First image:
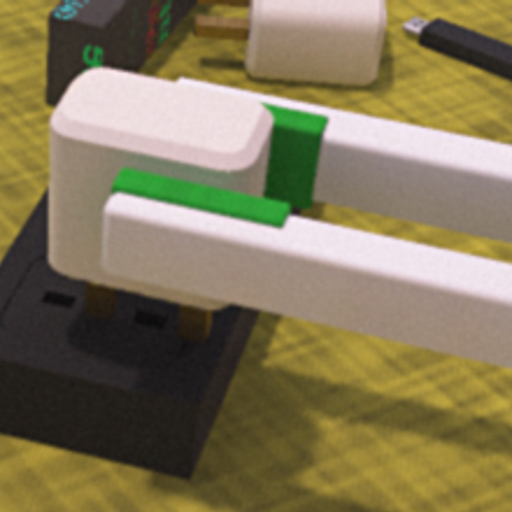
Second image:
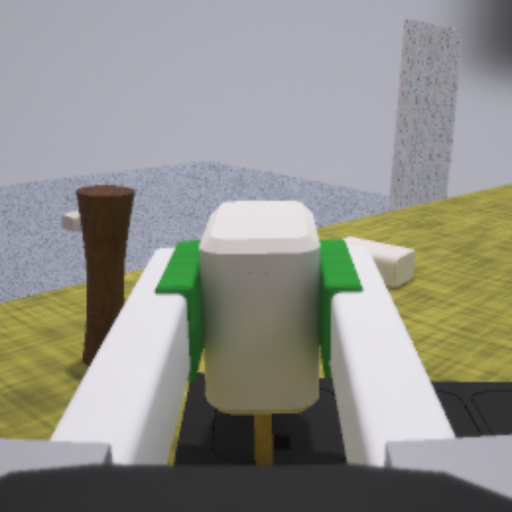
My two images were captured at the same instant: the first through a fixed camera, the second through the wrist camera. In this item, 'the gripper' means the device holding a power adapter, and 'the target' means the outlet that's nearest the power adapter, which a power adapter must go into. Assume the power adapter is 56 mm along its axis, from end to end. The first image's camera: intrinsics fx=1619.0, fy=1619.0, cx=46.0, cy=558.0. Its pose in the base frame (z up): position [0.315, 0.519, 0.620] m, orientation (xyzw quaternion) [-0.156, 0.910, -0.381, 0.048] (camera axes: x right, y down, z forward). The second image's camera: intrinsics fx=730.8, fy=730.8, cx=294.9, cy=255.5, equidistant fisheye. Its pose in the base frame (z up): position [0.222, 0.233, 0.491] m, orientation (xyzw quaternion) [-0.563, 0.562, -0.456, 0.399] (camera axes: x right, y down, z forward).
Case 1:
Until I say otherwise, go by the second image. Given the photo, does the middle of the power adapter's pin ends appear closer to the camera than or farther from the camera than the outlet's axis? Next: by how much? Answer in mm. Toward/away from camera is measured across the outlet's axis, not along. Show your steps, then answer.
The second image: tip at [264, 437], outlet at [279, 420]
The first image: tip at [146, 324], outlet at [103, 308]
Let g be the gap along the axis, d the offset away from the second image's camera, and s the offset to the right in the second image
s ≈ -3.5 mm
In the second image it looks -4.4 mm out along the axis: 0.88 g + 0.48 d = -4.4
In the first image it looks 9.9 mm across the axis (right is positive): -0.95 d + 0.3 s = 9.9
Solving: g = 1.3 mm, d = -11.5 mm
=> 11.5 mm closer
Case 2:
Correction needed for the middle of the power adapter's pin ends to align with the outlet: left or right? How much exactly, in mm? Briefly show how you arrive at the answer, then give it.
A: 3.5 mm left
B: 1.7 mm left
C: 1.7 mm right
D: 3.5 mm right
Tip at [264, 437], outlet at [279, 420]
Gap along the axis ≈ 1.2 mm
Pushed straight in, it lands at [264, 441]
Its miss has a component of 13.5 px left
Scale that way ≈ 3.87 px/mm
Offset = 13.5 / 3.87 = 3.5 mm
=> D
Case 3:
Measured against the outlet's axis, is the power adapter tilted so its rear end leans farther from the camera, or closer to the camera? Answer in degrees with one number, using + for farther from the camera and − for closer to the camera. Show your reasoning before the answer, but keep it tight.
If it were straight, the power adapter would be seen about 60° from end-on
It's seen about 60° from end-on
Its rear end leans 60 - 60 = 0°
=> 0
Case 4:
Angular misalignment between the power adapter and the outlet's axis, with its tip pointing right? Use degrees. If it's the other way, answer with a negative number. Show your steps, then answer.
Tip at [264, 437]
50 mm back along its center line: [261, 244]
If it were straight, that would be at [276, 244]
The difference has a component of 15.0 px left
At about 4.4 px/mm, that's 15.0 / 4.4 = 3.4 mm
Its rear end leans asin(3.4 / 50) = 4° that way, so its tip points right
=> 4
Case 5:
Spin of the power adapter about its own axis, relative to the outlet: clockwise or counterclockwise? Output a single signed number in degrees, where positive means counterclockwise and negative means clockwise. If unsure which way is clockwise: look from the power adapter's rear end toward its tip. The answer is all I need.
-1
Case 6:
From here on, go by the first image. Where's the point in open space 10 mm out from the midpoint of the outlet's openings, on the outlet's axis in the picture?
[106, 272]
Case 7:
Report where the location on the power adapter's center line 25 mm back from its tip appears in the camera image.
[153, 235]
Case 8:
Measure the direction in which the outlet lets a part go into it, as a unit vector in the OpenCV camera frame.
[-0.03, 0.71, 0.71]
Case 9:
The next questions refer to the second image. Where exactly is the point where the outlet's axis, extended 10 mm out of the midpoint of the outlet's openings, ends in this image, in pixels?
[281, 387]
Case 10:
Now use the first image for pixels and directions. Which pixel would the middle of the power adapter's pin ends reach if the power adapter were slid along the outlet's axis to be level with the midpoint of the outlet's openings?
[146, 328]
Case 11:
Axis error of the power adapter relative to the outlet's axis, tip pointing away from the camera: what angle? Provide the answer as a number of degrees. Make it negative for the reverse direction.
4
